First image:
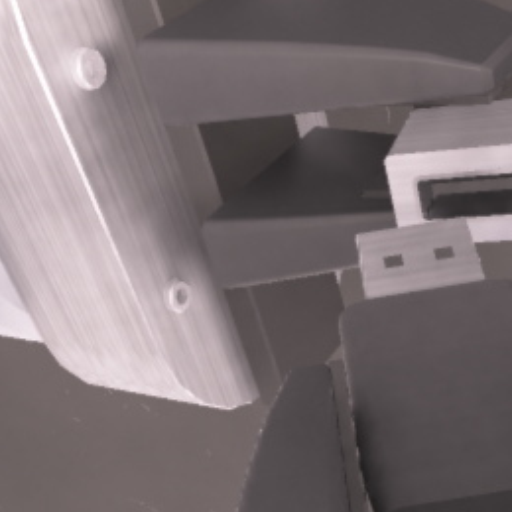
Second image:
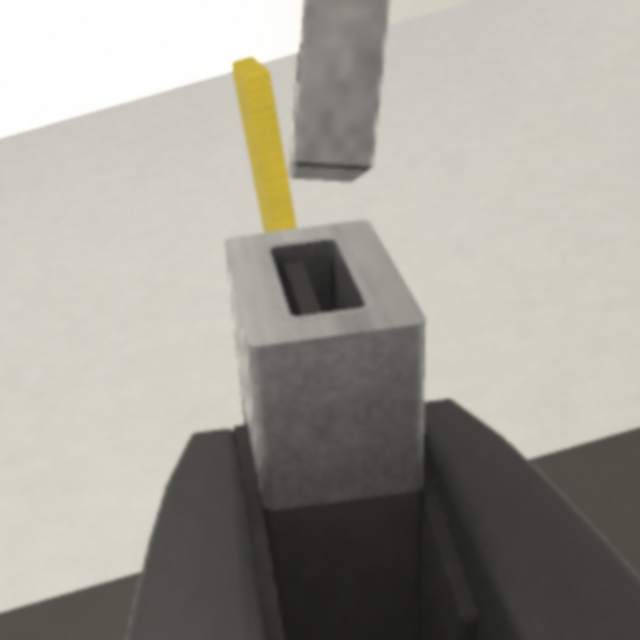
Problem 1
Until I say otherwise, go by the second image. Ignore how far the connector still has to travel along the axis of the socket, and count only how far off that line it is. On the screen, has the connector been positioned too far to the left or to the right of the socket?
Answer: It has been positioned too far to the right.

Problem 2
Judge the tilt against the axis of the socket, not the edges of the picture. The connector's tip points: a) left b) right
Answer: a

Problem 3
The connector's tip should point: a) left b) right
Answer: b

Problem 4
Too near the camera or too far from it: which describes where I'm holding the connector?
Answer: Too near the camera.

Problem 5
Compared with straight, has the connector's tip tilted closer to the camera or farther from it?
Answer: Closer to the camera.

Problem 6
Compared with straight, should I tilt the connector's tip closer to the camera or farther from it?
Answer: Farther from the camera.
